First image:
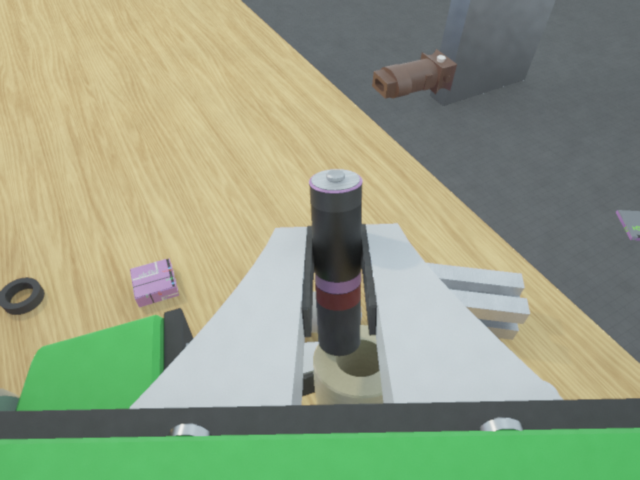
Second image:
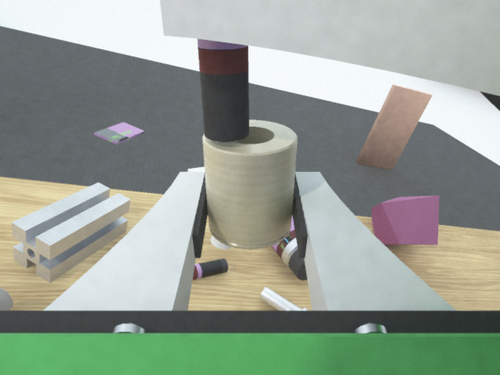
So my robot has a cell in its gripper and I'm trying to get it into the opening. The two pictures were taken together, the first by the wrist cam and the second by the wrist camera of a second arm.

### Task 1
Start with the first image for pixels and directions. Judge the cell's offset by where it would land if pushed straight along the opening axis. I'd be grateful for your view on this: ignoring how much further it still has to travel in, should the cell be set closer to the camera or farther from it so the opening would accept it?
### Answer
closer

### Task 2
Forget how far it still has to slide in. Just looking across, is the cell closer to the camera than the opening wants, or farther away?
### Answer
farther away

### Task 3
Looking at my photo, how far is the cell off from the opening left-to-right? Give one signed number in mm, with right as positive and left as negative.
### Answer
-5.0 mm
